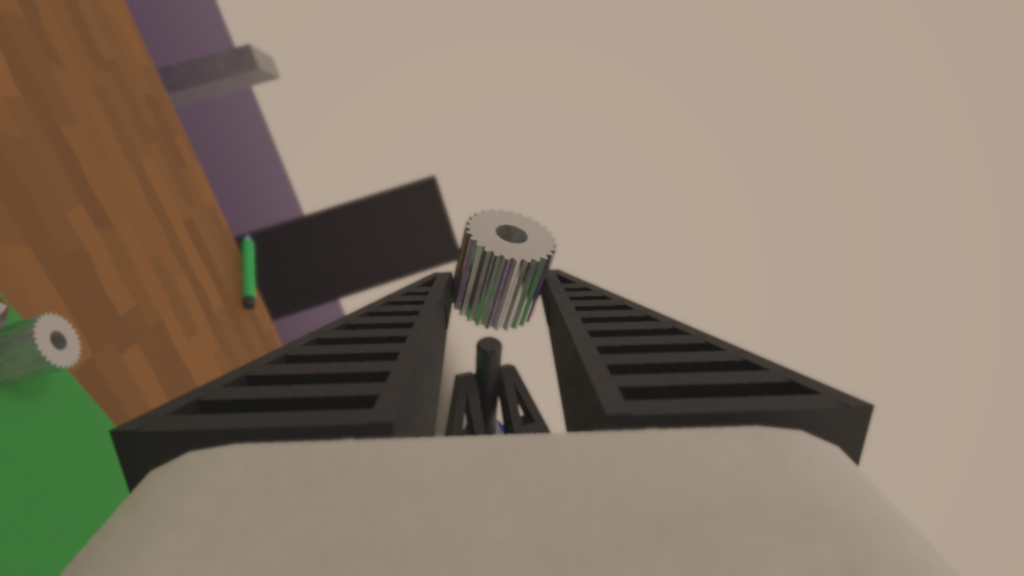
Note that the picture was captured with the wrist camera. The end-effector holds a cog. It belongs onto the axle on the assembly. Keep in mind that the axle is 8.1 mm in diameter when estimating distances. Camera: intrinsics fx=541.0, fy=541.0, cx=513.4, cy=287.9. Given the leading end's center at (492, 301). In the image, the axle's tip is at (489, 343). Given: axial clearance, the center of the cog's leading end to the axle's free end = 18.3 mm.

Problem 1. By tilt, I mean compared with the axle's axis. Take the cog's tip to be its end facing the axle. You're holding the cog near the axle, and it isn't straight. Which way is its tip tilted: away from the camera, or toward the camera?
toward
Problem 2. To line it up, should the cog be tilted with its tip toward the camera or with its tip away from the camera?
Tilt it 2° with its tip away from the camera.
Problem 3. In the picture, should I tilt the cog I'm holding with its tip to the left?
No
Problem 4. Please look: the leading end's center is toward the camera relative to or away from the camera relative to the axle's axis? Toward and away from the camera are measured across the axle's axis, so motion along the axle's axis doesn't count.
Toward
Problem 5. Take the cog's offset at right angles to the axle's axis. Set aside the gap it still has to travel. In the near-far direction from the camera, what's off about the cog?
It's too near the camera.
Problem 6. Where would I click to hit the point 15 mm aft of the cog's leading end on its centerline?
(504, 258)
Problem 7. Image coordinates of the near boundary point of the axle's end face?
(489, 350)
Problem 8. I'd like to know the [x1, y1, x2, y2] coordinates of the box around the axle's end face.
[479, 336, 499, 350]
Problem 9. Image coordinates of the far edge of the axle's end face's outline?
(489, 336)
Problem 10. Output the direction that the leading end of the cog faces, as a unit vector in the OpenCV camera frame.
[-0.24, 0.77, 0.58]
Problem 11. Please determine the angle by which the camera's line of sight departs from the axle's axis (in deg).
46
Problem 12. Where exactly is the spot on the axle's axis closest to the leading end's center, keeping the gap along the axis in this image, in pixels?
(492, 297)
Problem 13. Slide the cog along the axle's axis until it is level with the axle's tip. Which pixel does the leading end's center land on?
(489, 347)
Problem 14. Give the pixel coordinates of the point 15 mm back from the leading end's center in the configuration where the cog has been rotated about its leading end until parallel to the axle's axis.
(494, 258)
